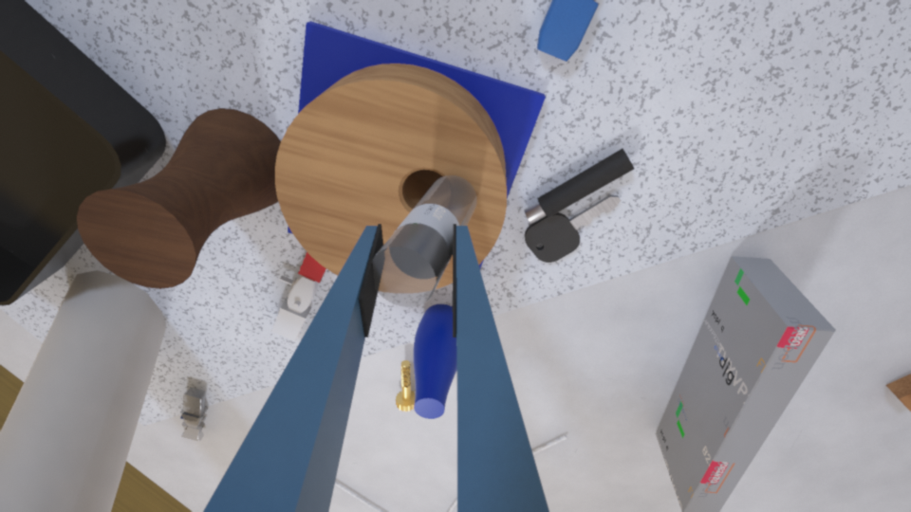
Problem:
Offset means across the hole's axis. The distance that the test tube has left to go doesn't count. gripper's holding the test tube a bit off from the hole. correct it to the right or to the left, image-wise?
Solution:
to the left

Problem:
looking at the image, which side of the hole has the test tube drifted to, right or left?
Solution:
right

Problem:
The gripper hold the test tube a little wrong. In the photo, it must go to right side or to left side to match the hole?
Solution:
Left side

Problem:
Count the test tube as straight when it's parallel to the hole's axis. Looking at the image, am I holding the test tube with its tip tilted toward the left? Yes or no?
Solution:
No

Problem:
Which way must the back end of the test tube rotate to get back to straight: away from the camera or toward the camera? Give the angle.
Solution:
Away from the camera, 3°

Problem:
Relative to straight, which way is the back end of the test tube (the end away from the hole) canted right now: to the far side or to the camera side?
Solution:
Camera side
